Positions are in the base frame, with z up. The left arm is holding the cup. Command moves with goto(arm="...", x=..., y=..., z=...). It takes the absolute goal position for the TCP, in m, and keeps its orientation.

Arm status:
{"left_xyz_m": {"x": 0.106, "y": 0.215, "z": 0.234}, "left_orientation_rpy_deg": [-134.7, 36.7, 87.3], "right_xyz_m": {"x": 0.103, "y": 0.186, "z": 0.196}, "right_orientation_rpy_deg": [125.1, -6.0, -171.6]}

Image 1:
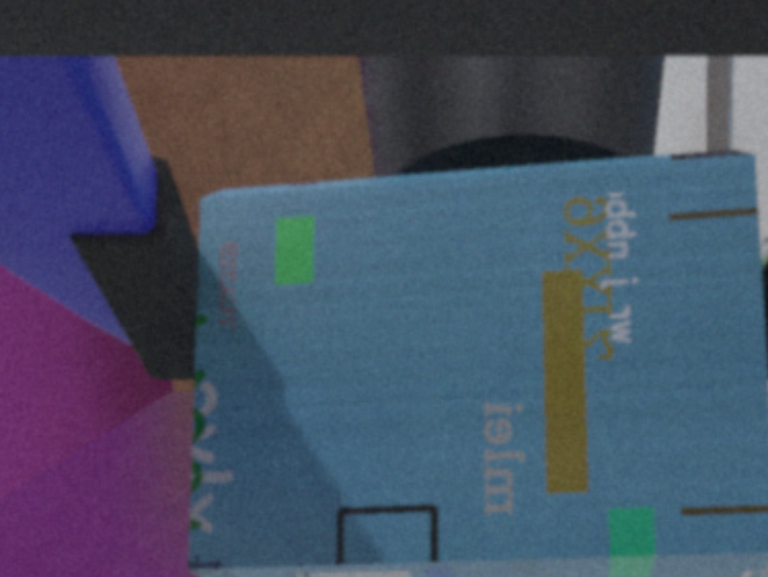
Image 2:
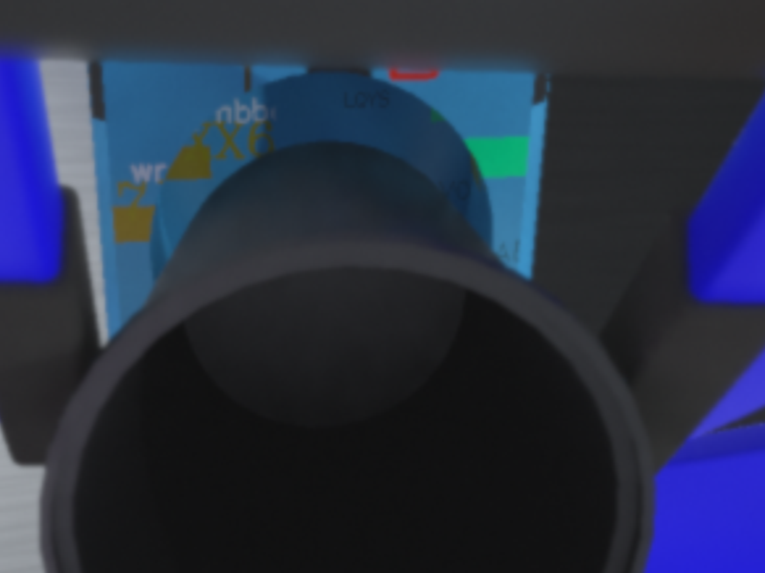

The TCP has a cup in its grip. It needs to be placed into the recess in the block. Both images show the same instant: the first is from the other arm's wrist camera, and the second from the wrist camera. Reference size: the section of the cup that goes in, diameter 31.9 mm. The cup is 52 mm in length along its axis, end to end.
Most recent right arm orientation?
[125.1, -6.0, -171.6]
